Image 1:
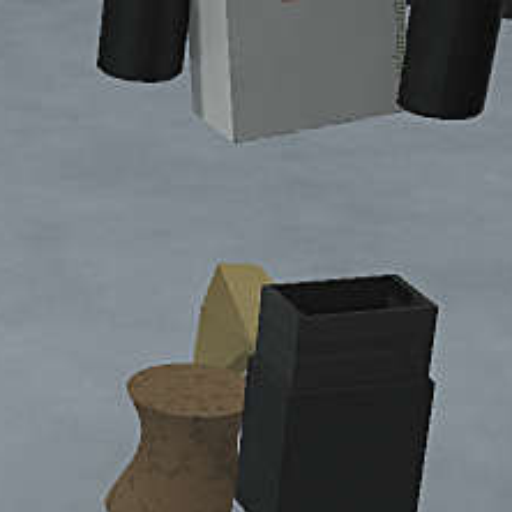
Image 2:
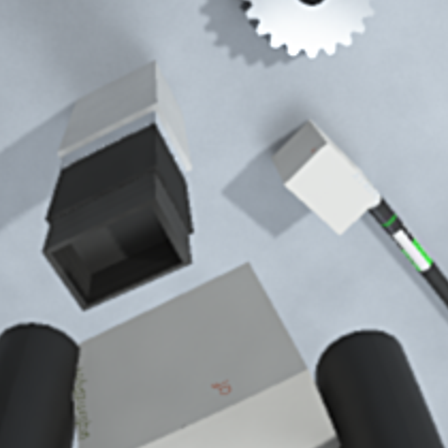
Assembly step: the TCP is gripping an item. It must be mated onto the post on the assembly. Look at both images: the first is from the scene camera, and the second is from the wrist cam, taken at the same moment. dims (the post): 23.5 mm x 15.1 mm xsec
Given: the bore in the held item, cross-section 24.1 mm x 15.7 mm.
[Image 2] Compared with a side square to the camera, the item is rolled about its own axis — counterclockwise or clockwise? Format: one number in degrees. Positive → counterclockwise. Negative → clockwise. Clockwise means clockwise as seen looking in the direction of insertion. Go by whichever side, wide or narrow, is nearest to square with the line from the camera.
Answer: 10
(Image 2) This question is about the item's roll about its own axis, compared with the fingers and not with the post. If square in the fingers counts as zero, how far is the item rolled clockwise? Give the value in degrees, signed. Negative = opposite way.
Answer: -26
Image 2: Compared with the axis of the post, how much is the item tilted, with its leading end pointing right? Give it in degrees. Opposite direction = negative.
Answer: -8
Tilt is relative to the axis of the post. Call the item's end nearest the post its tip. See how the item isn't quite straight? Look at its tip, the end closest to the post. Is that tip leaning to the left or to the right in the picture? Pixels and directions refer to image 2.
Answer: Left
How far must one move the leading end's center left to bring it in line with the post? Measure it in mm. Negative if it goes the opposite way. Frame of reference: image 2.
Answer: 10.7
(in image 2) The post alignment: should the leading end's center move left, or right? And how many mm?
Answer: left, 10.7 mm
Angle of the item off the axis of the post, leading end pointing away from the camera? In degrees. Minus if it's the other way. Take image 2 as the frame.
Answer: 1
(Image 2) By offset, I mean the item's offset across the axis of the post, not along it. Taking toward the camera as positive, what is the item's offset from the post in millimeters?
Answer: 1.6 mm
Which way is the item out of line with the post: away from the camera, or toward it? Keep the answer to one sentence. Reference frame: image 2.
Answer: It is out of line toward the camera.
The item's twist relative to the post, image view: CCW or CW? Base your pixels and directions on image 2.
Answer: CW
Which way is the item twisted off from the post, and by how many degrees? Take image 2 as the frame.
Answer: Clockwise, 2°
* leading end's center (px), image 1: (297, 113)
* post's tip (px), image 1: (349, 295)
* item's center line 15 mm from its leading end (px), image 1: (293, 13)
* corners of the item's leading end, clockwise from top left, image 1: (193, 114), (357, 84), (406, 111), (233, 144)
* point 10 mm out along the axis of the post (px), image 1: (356, 235)
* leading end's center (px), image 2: (185, 350)
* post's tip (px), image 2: (117, 257)
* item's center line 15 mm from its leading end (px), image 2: (208, 423)
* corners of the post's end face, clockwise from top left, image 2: (41, 252), (155, 197), (192, 263), (83, 312)
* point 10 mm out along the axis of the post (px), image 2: (114, 288)
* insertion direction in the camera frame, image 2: [-0.06, -0.51, 0.86]
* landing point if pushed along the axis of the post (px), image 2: (176, 249)
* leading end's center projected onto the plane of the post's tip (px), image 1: (279, 293)
